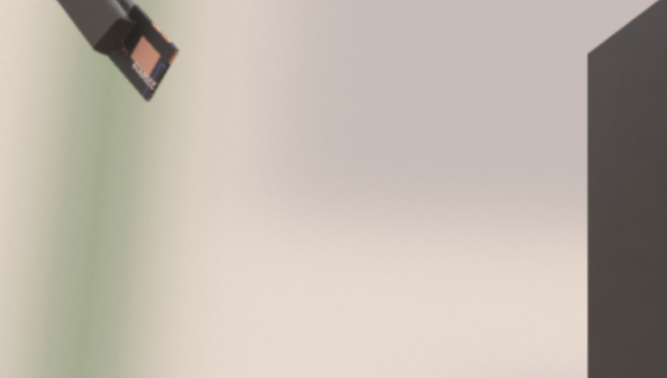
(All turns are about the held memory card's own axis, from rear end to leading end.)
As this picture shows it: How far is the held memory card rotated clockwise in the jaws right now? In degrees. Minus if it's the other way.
-11
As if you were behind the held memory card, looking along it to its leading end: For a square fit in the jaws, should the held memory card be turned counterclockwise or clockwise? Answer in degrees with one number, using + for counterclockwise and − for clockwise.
11
